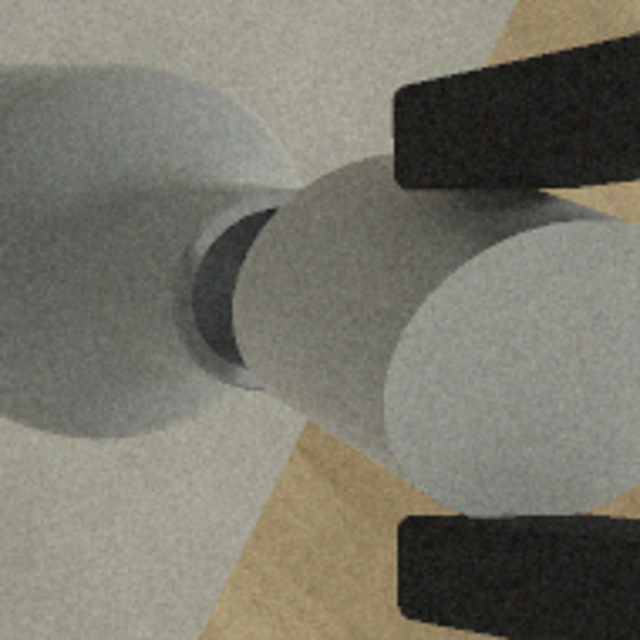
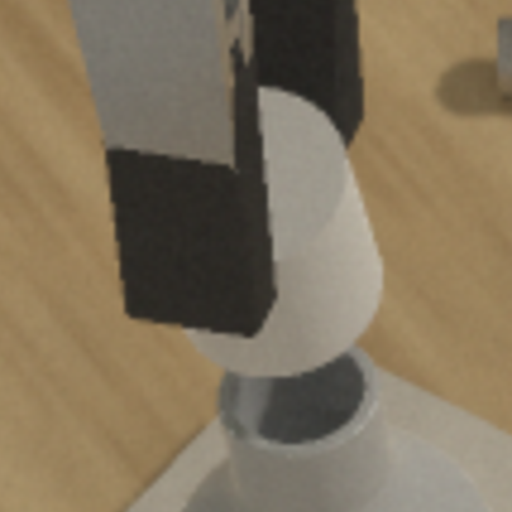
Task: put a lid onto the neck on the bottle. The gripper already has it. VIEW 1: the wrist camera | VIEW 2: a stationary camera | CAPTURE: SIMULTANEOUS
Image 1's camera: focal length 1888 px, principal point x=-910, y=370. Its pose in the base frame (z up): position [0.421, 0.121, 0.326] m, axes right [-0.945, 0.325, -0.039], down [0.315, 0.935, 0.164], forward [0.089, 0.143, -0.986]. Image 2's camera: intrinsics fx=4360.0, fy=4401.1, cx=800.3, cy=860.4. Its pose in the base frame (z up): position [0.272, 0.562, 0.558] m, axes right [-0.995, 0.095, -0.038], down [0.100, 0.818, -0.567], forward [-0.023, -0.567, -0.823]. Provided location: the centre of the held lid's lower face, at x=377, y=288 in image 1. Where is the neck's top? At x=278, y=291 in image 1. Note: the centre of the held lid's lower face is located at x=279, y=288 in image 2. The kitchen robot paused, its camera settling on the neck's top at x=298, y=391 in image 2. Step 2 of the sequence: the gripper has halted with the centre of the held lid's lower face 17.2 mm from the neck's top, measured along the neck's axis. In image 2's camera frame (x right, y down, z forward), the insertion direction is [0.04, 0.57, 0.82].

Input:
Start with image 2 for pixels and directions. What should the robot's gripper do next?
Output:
Swing the lid's rear end 5° right and 9° away from the camera, pivoting on its leading end. Shift the lid 0.0024 m towards the camera. Then guide it straight on.
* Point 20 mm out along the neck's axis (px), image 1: x=401, y=317
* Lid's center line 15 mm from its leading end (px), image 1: x=478, y=338
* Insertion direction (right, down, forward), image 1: [0.04, -0.16, 0.99]
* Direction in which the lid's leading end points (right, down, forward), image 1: [0.05, -0.33, 0.94]
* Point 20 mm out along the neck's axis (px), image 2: x=277, y=287
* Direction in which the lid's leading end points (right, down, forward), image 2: [0.09, 0.42, 0.90]
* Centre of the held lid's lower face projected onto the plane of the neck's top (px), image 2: x=297, y=377
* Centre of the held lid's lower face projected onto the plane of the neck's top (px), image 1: x=273, y=268

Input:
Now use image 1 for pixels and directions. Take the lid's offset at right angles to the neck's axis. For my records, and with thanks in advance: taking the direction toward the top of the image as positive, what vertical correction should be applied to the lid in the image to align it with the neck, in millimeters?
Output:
-2.2 mm

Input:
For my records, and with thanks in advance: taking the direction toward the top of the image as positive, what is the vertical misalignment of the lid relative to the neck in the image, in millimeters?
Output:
+2.2 mm
